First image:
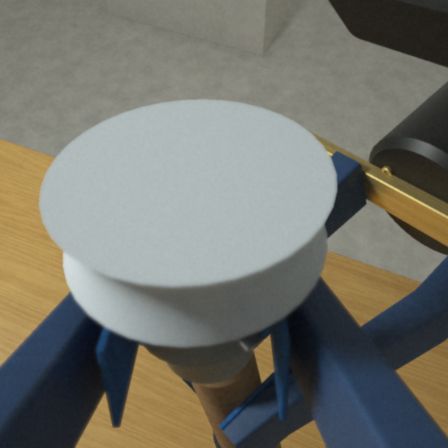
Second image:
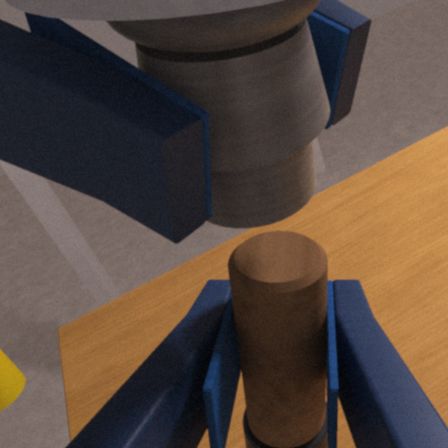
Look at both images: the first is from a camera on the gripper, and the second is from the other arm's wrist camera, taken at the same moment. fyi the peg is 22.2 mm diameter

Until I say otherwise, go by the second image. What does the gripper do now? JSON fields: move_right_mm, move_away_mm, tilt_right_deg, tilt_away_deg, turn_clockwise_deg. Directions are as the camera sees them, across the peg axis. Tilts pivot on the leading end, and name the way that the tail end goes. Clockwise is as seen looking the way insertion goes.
{"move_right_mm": 4.2, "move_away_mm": -3.6, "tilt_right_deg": 5, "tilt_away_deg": 6, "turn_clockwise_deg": 0}
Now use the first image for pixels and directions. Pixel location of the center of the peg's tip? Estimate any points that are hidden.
(217, 351)
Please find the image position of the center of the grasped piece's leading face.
(208, 341)
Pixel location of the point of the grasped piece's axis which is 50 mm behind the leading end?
(195, 211)
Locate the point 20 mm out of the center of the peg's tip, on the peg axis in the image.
(204, 315)
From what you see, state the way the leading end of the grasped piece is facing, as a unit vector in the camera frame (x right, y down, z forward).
[0.00, 0.73, 0.68]
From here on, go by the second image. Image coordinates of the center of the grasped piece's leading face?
(253, 188)
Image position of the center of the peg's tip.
(277, 254)
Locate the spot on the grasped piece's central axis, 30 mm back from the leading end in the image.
(225, 44)
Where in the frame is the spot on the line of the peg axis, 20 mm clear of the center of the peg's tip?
(273, 173)
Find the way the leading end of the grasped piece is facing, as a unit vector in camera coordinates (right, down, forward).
[0.07, 0.75, 0.66]
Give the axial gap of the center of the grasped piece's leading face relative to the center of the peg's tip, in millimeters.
15 mm
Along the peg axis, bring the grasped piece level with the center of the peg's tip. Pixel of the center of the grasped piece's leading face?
(258, 246)
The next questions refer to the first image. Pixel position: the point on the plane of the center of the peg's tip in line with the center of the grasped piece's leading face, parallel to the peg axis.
(218, 367)
